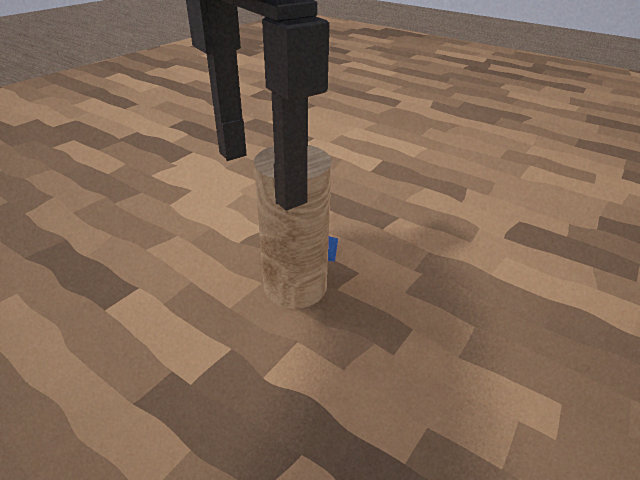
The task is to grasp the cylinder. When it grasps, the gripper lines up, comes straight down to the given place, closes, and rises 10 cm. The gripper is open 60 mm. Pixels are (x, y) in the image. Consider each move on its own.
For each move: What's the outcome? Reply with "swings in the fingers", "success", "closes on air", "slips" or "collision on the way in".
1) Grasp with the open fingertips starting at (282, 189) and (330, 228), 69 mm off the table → success
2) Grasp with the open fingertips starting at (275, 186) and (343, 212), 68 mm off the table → slips
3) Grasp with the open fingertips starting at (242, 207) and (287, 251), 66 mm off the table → slips
